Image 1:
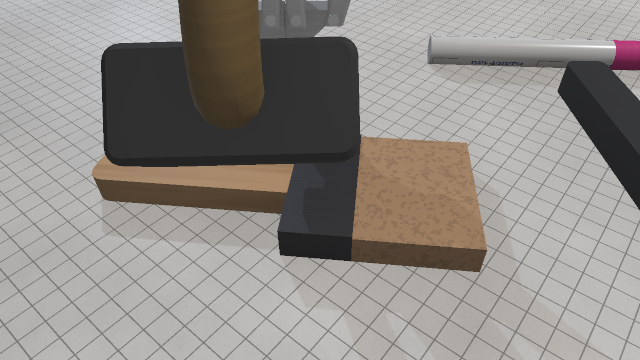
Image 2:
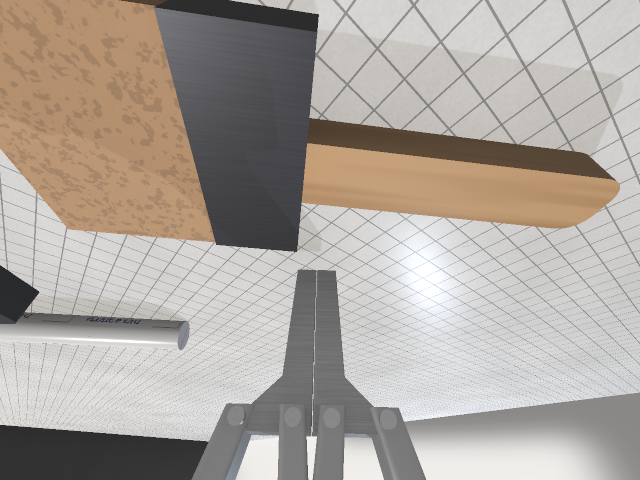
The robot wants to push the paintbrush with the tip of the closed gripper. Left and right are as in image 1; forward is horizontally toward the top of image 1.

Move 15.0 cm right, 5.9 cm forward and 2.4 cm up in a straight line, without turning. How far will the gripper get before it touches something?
All the way
